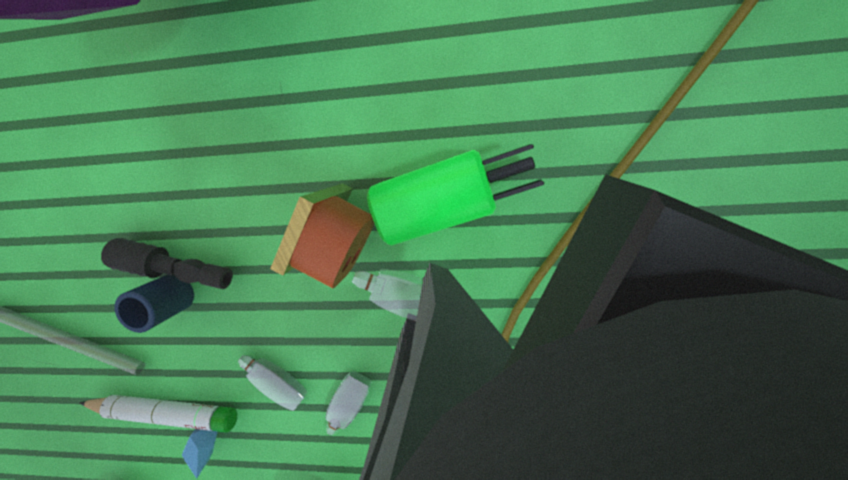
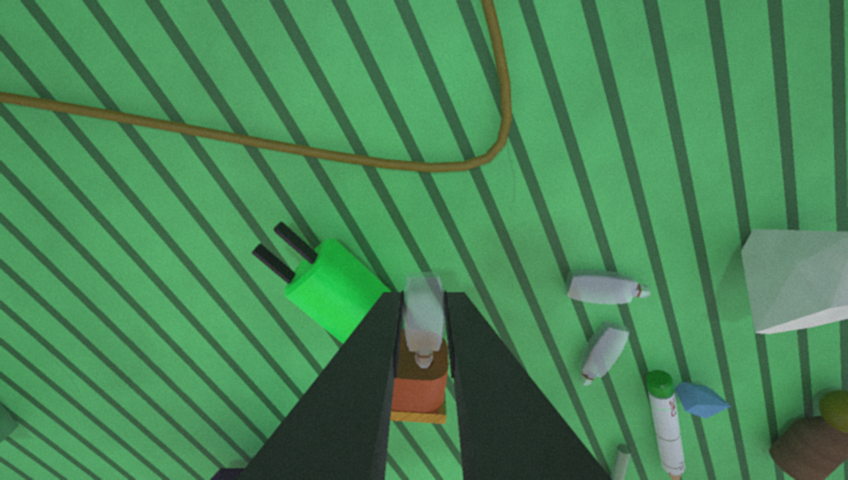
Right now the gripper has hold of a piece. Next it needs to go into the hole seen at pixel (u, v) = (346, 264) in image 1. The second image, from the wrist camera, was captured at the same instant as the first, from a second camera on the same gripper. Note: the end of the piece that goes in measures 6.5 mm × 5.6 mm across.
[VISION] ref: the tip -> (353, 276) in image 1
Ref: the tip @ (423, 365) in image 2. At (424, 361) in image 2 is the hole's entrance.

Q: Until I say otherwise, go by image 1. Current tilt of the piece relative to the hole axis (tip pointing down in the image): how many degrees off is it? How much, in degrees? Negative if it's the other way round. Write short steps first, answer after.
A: Tip at (353, 276)
20 mm back along its center line: (409, 296)
If it were straight, that would be at (406, 304)
The difference has a component of 8.6 px up in the image
At about 2.97 px/mm, that's 8.6 / 2.97 = 2.9 mm
Its back end leans asin(2.9 / 20) = 8° that way, so its tip points down in the image
=> 8

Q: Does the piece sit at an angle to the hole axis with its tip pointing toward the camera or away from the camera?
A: toward

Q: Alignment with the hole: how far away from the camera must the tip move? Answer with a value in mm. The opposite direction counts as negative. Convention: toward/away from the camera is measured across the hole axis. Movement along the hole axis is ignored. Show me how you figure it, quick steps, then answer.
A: Image 1: tip at (353, 276), hole at (346, 264)
Image 2: tip at (423, 365), hole at (424, 361)
Let g be the gap along the axis, d the offset away from image 1's camera, and s the offset downward in image 1
s ≈ 2.7 mm
In image 1 it looks 4.1 mm out along the axis: 0.99 g + 0.15 d = 4.1
In image 2 it looks -1.4 mm out along the axis: 0.74 g + 0.64 d - 0.23 s = -1.4
Solving: g = 5.2 mm, d = -7.3 mm
=> 7.3
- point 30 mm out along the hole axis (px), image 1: (421, 303)
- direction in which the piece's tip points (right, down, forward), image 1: [-0.93, -0.35, -0.11]
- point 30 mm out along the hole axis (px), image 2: (432, 296)
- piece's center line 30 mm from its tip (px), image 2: (423, 289)
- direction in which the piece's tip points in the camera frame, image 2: [0.00, 0.96, 0.30]
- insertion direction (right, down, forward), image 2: [-0.09, 0.90, 0.43]
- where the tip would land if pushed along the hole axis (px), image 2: (422, 376)
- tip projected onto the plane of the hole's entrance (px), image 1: (340, 269)

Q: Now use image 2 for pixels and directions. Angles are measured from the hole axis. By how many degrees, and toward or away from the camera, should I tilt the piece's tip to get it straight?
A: 8 degrees, away from the camera.
